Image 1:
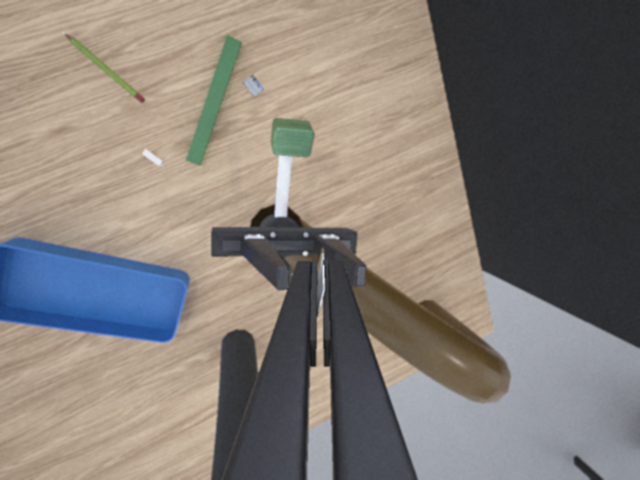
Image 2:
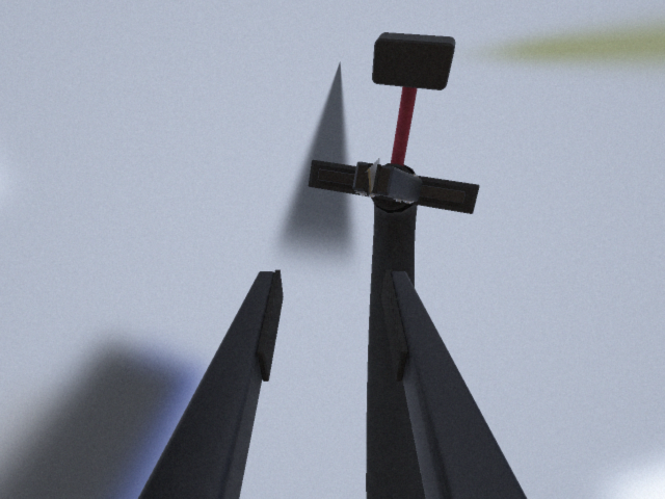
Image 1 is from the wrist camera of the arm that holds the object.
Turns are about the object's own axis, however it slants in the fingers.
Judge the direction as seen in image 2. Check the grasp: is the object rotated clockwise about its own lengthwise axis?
No
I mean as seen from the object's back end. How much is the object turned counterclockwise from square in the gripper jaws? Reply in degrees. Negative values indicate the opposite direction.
-12.5
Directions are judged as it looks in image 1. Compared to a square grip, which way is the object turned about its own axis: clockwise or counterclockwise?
Clockwise
